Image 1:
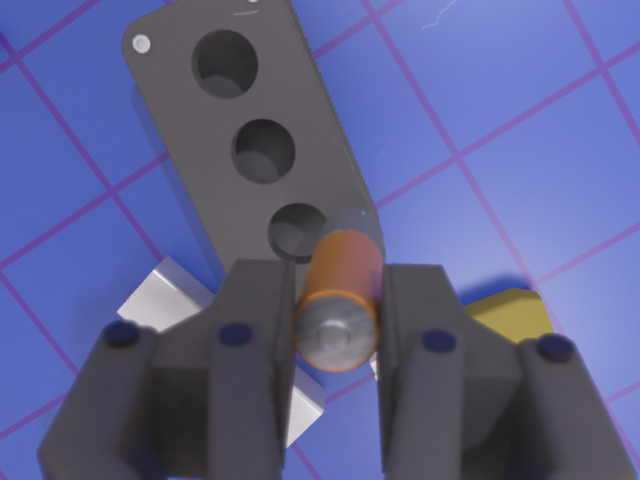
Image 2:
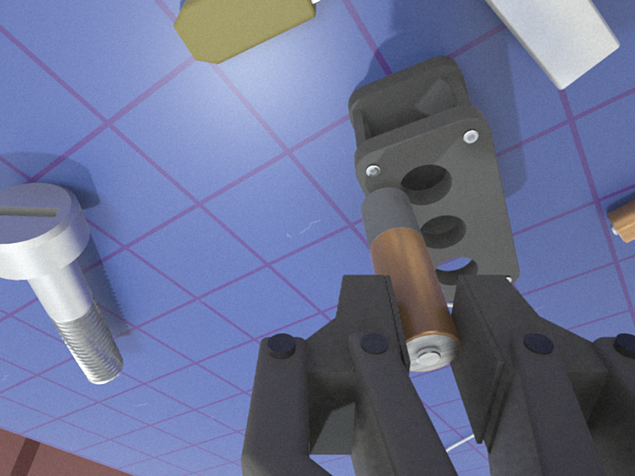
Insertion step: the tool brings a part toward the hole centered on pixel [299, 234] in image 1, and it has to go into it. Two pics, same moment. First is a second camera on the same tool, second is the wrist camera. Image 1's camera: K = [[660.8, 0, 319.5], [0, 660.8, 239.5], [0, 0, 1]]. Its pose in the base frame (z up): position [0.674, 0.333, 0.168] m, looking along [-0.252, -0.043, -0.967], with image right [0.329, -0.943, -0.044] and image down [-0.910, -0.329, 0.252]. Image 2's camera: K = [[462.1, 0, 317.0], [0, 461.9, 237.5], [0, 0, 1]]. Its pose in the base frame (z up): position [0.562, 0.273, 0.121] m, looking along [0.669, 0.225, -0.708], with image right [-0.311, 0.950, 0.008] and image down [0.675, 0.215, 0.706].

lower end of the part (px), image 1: (352, 236)
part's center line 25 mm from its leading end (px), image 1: (345, 276)
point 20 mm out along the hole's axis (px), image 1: (292, 257)
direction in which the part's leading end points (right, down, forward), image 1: [0.10, -0.31, 0.95]
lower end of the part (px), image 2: (385, 206)
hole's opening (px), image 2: (425, 185)
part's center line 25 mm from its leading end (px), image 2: (402, 268)
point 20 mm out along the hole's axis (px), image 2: (438, 232)
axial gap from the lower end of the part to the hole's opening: 7.6 mm
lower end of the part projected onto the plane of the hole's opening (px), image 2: (382, 190)
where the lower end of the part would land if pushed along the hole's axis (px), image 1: (352, 229)

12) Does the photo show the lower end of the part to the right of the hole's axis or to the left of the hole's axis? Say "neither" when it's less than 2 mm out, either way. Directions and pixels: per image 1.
right

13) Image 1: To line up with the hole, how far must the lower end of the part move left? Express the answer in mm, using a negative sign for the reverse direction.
12.8

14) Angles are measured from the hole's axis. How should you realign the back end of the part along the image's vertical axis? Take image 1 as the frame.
Tilt it up

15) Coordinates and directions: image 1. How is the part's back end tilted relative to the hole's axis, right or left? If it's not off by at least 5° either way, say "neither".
neither

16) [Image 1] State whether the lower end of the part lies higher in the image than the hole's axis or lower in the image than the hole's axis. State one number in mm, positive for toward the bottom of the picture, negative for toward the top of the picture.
-1.4

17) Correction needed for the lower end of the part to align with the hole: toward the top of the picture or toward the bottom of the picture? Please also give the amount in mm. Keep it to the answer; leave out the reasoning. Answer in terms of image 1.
1.4 mm down
